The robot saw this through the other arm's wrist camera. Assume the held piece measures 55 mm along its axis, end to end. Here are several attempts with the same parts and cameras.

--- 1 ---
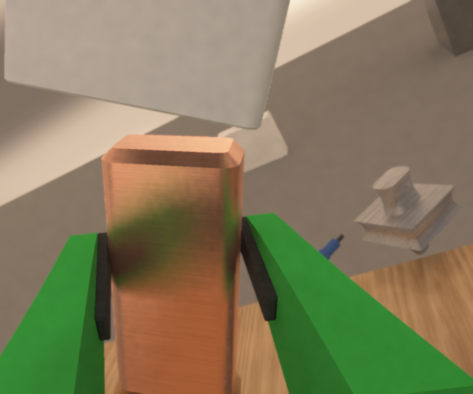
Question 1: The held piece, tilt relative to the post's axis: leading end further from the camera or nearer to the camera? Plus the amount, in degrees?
further, 1°

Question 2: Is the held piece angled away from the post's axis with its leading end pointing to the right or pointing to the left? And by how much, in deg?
left, 10°

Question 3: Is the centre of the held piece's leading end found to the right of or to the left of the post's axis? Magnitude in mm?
left, 4 mm

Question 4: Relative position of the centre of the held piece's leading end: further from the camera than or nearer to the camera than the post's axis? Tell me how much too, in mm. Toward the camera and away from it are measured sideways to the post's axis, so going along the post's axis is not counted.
nearer, 13 mm
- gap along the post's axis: 11 mm

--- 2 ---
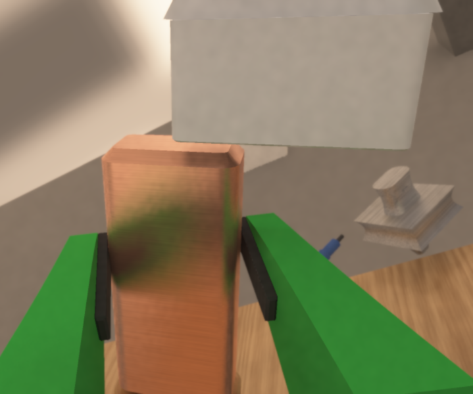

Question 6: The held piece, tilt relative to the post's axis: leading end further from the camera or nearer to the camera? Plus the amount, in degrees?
0°

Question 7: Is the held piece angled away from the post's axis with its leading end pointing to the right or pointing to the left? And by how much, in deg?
0°

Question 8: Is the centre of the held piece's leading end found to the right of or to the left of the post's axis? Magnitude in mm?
right, 19 mm

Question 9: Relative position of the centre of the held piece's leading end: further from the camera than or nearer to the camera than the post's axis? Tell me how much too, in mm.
nearer, 2 mm
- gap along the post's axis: 3 mm

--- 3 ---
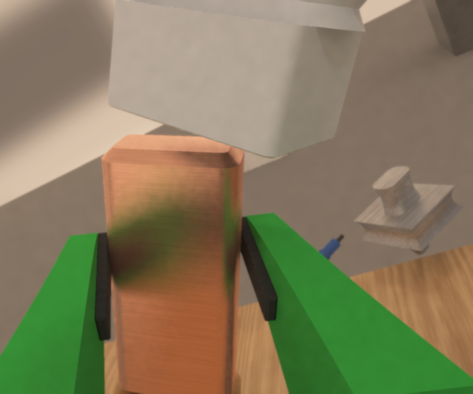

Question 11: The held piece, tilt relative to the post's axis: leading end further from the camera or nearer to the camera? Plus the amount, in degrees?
further, 1°

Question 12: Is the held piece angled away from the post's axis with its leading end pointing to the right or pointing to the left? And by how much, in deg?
left, 8°

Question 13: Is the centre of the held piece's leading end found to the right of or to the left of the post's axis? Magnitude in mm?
right, 8 mm

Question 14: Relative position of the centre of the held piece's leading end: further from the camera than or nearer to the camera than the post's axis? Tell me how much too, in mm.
0 mm
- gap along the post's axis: 4 mm

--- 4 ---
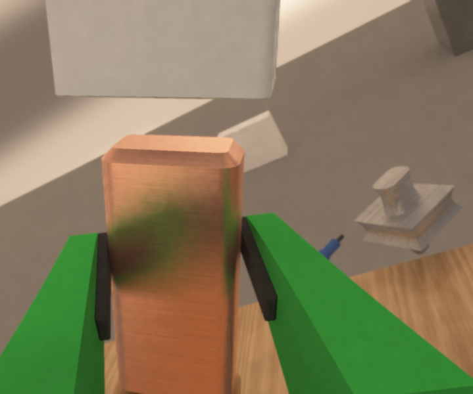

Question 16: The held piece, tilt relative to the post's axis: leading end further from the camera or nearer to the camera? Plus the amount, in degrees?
0°

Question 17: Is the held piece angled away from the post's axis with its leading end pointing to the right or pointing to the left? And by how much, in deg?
0°

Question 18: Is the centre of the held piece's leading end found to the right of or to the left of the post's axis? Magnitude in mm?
0 mm

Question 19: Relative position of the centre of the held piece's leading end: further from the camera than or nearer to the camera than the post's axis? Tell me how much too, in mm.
0 mm
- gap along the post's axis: 10 mm

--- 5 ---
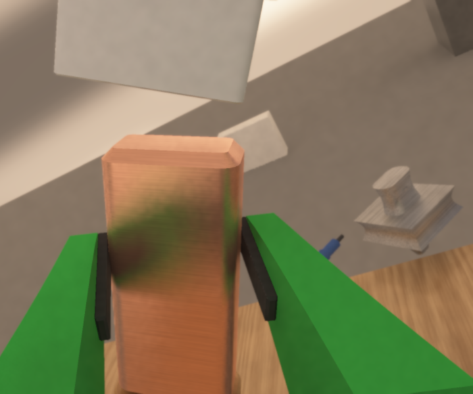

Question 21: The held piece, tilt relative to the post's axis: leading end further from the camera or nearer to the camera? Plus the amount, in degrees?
nearer, 1°

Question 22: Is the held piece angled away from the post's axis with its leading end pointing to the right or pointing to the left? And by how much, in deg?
left, 10°

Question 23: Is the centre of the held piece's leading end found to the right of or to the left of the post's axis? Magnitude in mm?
left, 3 mm

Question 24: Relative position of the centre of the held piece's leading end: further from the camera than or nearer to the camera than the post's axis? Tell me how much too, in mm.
further, 11 mm
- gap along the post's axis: 9 mm

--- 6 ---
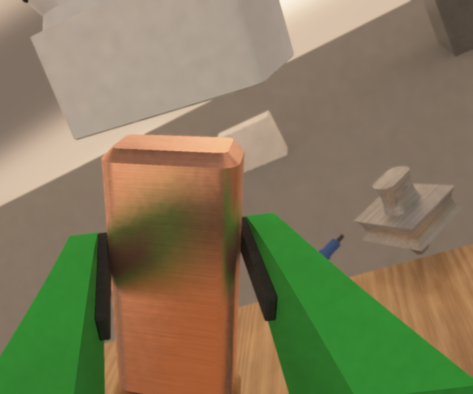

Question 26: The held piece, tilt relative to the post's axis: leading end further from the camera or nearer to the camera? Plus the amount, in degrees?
nearer, 4°

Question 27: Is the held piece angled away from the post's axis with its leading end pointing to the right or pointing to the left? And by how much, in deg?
right, 19°

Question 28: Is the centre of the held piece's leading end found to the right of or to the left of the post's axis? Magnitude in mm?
right, 2 mm

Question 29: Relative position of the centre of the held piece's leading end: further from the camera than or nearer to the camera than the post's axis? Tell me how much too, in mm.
nearer, 2 mm
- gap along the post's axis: 8 mm

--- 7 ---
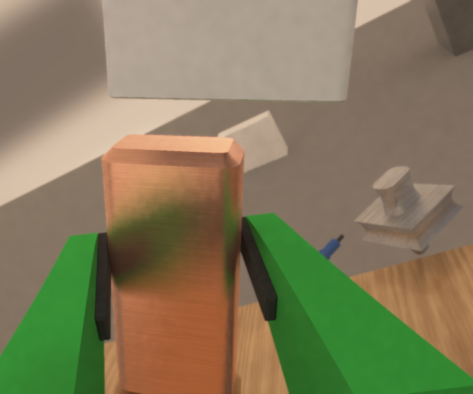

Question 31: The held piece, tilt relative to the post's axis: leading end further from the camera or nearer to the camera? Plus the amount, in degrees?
0°

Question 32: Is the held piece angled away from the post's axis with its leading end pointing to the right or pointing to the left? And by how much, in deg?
0°

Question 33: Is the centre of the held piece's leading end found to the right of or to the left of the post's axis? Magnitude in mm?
right, 9 mm

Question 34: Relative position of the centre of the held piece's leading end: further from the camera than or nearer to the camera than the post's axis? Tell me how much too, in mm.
nearer, 4 mm
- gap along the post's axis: 10 mm

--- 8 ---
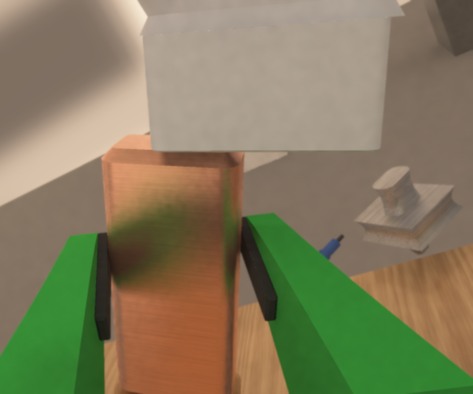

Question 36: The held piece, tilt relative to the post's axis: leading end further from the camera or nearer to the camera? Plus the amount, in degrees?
nearer, 2°

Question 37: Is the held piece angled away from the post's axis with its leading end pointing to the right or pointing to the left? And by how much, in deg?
right, 3°

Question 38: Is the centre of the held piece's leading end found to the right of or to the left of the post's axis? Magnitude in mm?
right, 15 mm

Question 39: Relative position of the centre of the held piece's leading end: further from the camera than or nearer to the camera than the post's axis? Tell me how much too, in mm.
nearer, 2 mm
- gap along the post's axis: 2 mm
